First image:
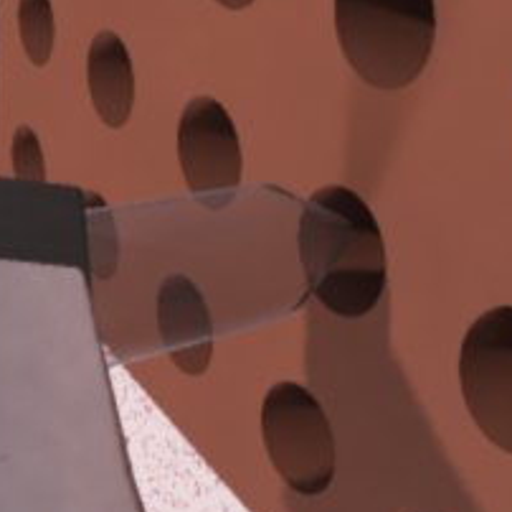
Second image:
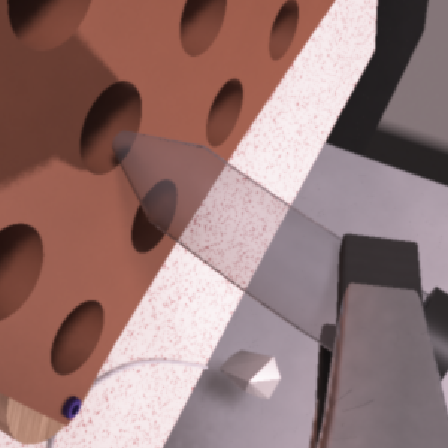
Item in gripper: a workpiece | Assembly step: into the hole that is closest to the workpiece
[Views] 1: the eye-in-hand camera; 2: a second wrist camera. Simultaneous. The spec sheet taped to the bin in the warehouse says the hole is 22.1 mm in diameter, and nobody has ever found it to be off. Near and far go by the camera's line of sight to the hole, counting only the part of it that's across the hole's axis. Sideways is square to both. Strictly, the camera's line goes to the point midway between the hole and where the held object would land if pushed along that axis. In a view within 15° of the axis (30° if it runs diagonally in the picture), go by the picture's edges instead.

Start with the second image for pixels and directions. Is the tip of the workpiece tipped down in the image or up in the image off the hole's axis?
up
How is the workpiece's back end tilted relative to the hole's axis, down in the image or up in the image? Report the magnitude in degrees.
down, 12°
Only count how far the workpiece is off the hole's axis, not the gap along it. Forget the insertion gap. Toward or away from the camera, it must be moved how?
Toward the camera
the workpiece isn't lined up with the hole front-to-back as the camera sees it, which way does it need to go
forward, toward the camera
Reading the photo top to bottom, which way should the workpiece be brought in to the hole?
Toward the top
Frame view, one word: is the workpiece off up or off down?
down
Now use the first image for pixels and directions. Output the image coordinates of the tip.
[340, 232]
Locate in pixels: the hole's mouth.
[340, 251]
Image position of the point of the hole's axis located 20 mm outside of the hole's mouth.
[240, 279]
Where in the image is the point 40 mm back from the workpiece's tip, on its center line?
[156, 276]
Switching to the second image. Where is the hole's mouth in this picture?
[112, 128]
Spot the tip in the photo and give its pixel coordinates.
[119, 140]
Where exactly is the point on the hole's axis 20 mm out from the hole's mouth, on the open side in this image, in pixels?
[185, 159]
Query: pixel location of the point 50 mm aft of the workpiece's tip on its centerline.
[298, 269]
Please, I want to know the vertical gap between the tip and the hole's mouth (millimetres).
0.8 mm
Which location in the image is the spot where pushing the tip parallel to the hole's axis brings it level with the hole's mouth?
[117, 139]
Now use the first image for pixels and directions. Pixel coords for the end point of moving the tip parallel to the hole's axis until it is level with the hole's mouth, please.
[344, 231]
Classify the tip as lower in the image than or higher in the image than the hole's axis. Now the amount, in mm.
higher, 3.0 mm
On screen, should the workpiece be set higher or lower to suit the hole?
lower
